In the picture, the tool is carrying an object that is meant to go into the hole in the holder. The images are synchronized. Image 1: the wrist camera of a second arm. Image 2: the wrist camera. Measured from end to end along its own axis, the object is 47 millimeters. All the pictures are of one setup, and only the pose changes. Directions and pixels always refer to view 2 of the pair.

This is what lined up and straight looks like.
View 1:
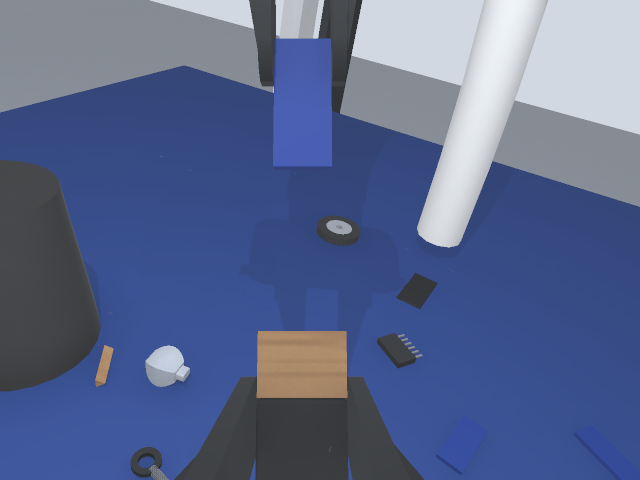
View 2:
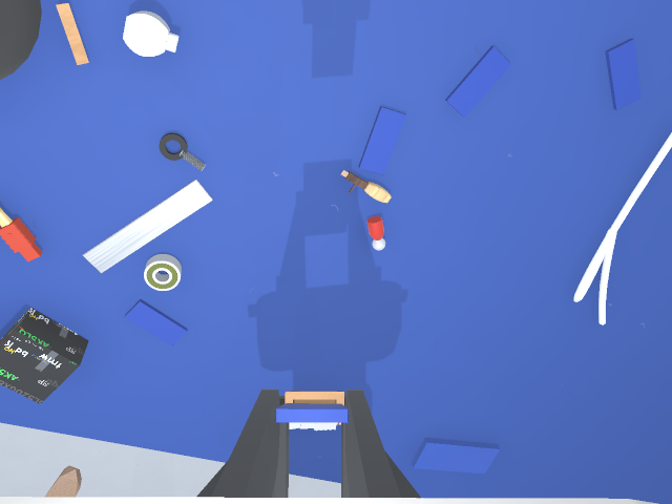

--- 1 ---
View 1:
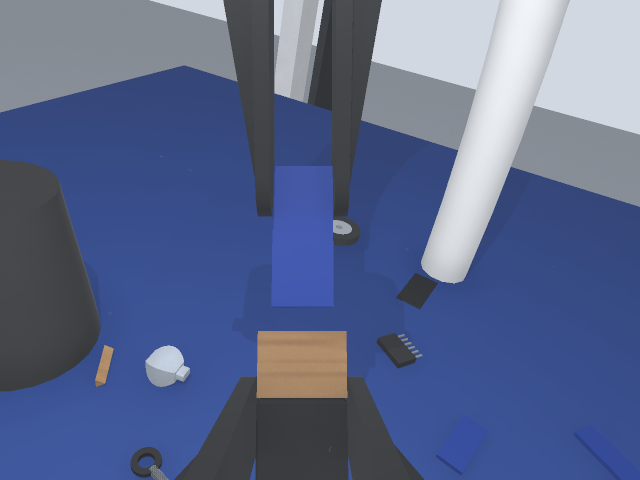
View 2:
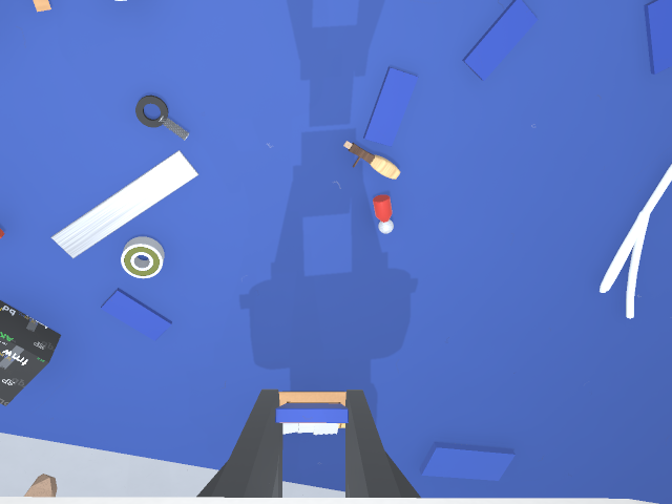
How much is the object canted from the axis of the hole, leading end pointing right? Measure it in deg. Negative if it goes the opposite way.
0

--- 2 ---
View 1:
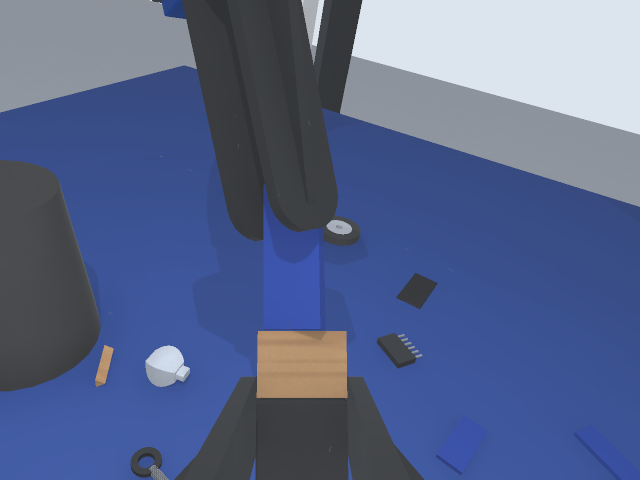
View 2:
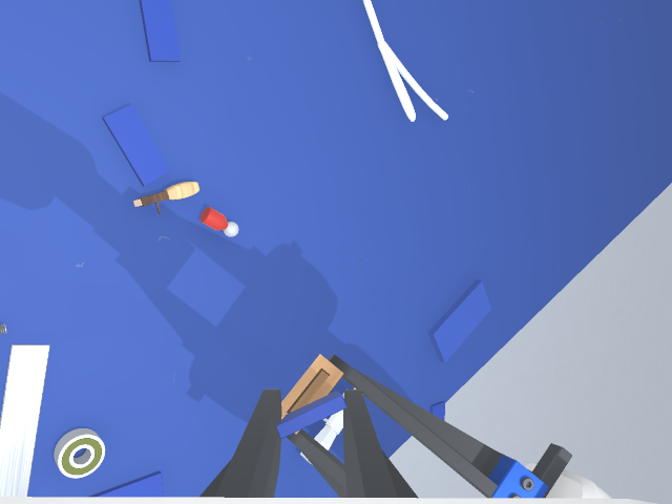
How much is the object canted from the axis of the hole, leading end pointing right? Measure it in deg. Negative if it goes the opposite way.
-1
